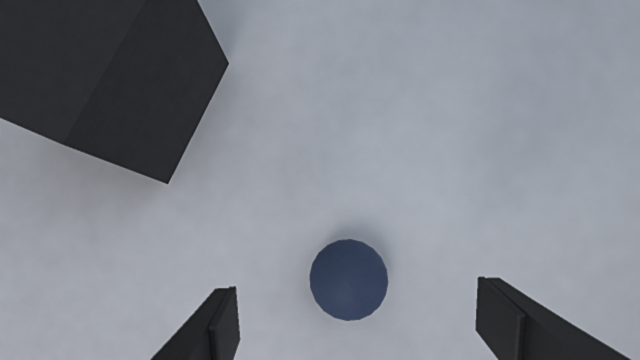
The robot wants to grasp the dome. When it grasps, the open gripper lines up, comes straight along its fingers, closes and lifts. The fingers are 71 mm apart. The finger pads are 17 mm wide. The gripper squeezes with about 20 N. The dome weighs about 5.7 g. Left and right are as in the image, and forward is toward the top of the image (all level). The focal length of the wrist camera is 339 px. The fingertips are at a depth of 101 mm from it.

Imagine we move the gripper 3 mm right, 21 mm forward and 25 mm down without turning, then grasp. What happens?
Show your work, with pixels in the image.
Open fingertips: (263, 241) and (448, 234)
Their height above the table: 18 mm
Way in: clear.
Between the pads: nothing. They close 1 mm to the side of it.
Answer: The fingers miss it, and close on air.
